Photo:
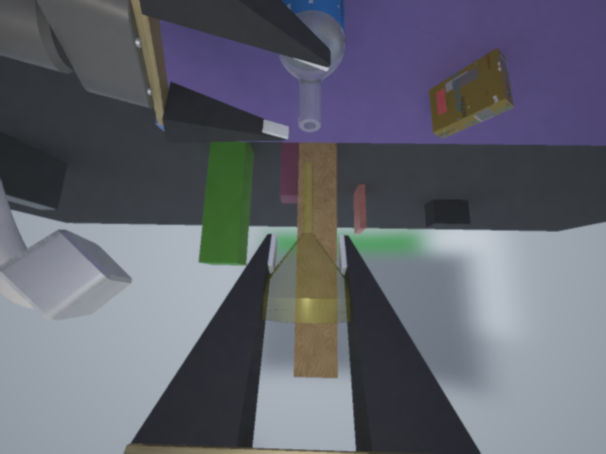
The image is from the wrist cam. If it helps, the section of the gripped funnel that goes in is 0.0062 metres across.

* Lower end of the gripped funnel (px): [309, 164]
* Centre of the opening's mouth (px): [309, 125]
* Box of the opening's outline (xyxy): [303, 121, 315, 129]
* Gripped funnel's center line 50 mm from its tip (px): [307, 249]
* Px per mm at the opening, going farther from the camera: 1.0
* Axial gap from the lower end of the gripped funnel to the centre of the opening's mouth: 25.1 mm
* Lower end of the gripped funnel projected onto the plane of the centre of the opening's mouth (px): [309, 126]
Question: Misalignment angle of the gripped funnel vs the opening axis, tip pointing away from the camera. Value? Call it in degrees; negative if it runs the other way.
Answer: 0
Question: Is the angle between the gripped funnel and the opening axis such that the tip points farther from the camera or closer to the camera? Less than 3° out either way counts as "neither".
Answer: neither
